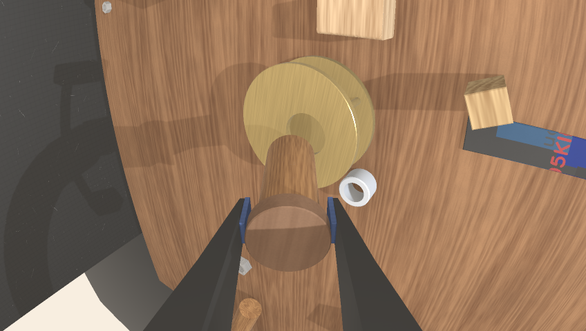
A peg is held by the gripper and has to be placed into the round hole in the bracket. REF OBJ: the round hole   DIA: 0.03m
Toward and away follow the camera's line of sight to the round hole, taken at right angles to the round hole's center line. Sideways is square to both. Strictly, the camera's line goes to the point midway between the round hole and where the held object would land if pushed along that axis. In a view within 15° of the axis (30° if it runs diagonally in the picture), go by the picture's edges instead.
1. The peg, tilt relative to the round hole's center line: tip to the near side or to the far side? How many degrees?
Far side, 25°

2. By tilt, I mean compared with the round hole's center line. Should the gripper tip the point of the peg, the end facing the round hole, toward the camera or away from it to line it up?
Toward the camera

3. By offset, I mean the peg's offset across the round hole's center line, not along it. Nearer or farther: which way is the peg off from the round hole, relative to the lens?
Farther

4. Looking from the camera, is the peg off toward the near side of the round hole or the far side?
Far side

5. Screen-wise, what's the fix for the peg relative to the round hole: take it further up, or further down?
Take it further up on the screen.

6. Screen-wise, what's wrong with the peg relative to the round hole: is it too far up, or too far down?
It's too far down on the screen.

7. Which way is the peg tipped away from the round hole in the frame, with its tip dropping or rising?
rising
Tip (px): (290, 156)
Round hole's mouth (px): (304, 134)
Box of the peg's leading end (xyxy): [267, 134, 314, 176]
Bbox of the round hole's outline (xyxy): [285, 113, 324, 155]
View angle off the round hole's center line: 38°
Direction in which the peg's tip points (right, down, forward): [0.00, -0.47, 0.88]
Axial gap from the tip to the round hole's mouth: 1.89 cm
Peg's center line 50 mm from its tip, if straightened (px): (238, 194)
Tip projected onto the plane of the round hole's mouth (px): (306, 145)
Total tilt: 32°
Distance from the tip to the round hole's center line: 0.76 cm
